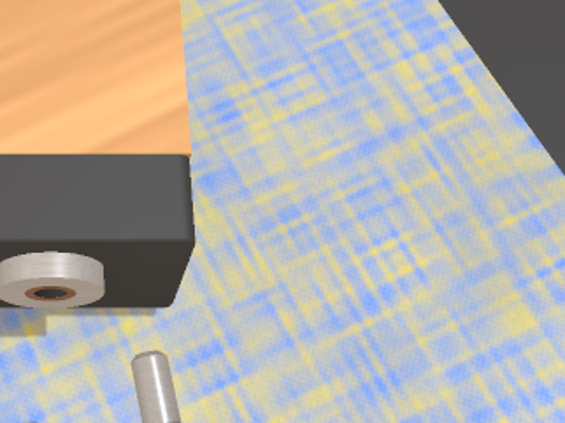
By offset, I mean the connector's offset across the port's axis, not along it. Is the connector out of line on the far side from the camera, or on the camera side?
On the camera side, 23.7 mm.
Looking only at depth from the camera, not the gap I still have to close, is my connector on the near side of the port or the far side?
It's on the near side.
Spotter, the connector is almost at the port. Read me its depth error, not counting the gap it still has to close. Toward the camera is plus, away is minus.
+23.7 mm
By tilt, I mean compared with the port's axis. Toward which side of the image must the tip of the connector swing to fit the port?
Right
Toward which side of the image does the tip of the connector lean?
Left
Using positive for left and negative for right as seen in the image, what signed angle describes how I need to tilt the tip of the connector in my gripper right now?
-9°
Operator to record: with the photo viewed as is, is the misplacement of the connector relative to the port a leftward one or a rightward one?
Rightward
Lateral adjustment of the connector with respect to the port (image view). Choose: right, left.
Left
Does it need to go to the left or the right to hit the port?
left
